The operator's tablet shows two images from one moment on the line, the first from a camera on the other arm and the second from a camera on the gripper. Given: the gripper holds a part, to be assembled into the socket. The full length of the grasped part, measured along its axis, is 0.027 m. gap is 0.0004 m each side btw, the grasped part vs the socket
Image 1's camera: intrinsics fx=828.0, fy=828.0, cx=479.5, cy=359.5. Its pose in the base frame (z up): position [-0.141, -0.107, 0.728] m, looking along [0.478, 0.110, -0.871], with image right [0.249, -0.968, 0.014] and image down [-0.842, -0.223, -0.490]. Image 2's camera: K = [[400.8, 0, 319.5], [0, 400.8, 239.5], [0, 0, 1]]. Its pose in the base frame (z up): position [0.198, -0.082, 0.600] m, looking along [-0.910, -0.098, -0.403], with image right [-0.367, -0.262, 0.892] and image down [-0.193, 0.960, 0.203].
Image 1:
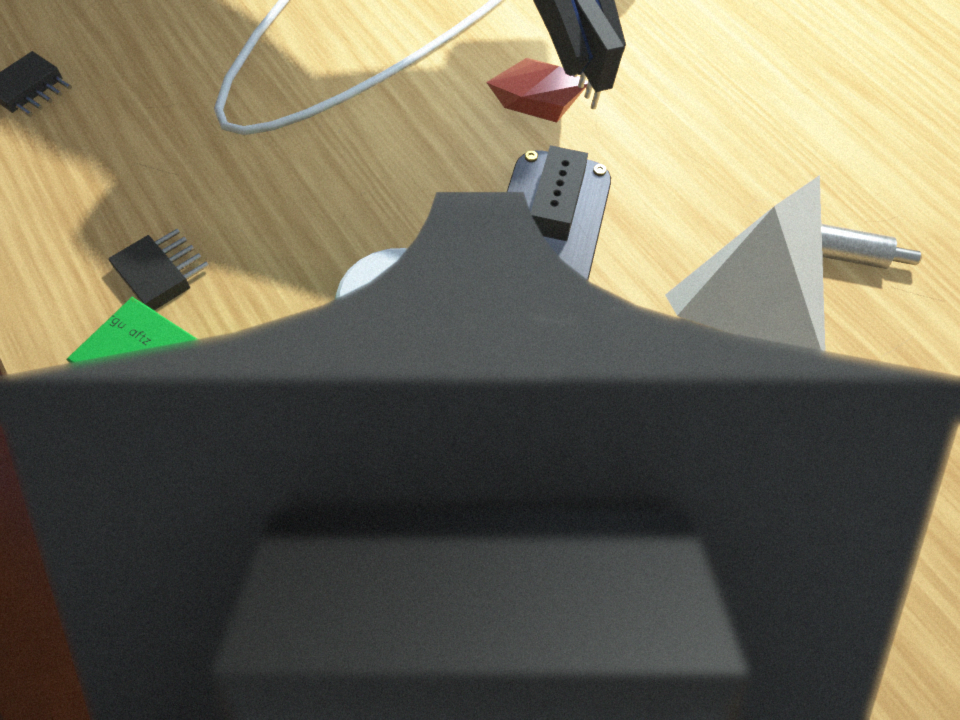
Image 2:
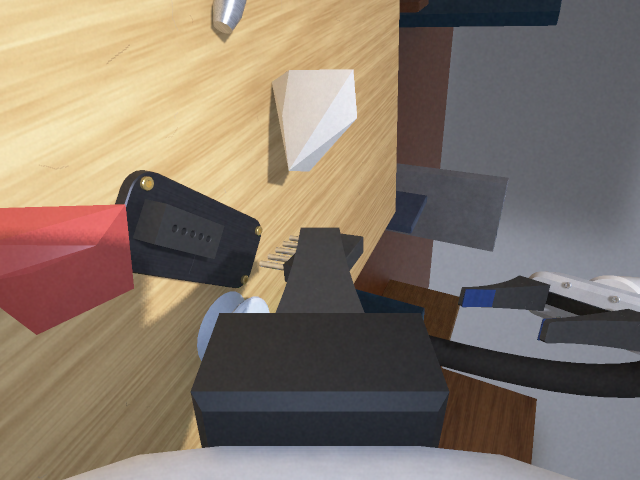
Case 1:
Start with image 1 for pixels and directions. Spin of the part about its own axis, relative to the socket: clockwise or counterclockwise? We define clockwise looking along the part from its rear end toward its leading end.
Counterclockwise

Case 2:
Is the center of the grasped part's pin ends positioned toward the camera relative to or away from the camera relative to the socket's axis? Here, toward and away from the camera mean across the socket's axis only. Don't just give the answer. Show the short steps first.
Image 1: leading end at (580, 85), socket at (559, 183)
Image 2: leading end at (276, 249), socket at (193, 234)
Let g be the gap along the axis, d the offset away from image 1's camera, and s the offset to the right in image 1
s ≈ 2.2 mm
In image 1 it looks 32.4 mm out along the axis: 0.67 g + 0.75 d = 32.4
In image 2 it looks 27.8 mm out along the axis: 0.75 g - 0.66 d - 0.03 s = 27.8
Solving: g = 42.1 mm, d = 5.6 mm
Final answer: Away

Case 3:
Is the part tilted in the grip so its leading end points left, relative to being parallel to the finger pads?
Yes

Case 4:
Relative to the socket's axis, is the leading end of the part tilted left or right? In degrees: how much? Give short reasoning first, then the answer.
Leading end at (580, 85)
20 mm back along its center line: (593, 37)
If it were straight, that would be at (588, 36)
The difference has a component of 4.8 px right
At about 3.19 px/mm, that's 4.8 / 3.19 = 1.5 mm
Its rear end leans asin(1.5 / 20) = 4° that way, so its leading end points left
Final answer: Left, 4°
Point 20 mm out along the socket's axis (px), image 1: (565, 144)
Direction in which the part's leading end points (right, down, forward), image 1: [-0.09, 0.47, 0.88]
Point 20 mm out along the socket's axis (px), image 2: (233, 244)
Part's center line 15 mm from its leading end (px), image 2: (316, 256)
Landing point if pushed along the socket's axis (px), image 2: (184, 226)
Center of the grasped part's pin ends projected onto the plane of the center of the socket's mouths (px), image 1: (567, 172)

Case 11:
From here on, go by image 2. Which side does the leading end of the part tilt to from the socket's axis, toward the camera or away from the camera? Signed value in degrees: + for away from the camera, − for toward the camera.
-1

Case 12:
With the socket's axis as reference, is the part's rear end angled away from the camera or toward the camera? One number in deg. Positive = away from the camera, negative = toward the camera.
+1
